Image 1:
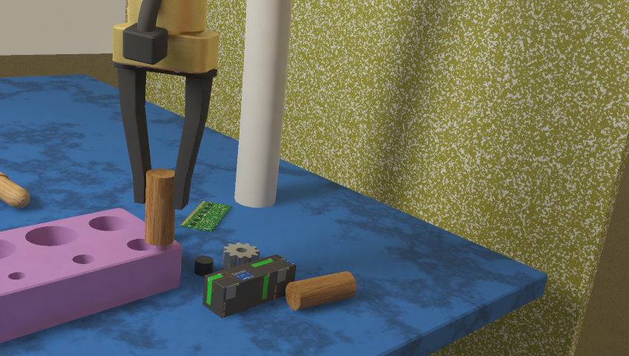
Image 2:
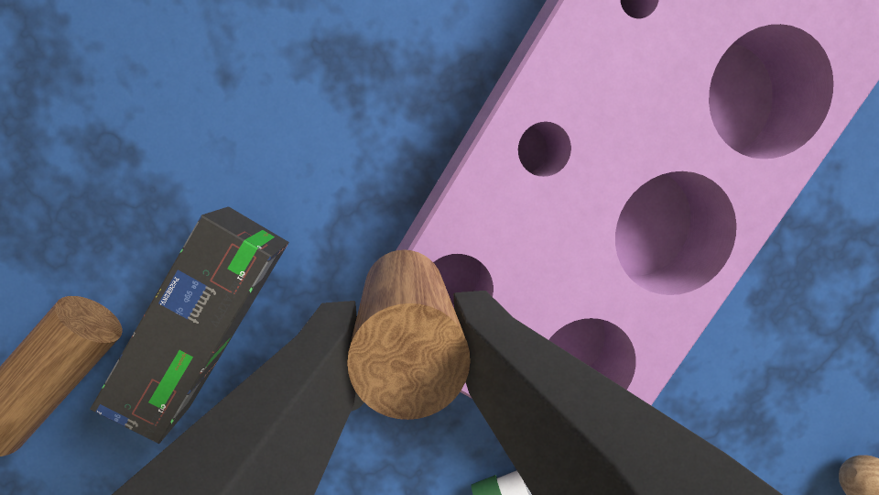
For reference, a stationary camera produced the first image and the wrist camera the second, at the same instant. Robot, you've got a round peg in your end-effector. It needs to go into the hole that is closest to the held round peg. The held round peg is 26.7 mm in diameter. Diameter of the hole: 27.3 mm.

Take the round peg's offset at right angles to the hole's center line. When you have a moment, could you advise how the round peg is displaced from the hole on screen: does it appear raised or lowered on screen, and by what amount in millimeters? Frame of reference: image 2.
Raised, 3.9 mm
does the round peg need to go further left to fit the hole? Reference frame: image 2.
no
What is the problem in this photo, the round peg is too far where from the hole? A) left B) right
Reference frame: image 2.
A
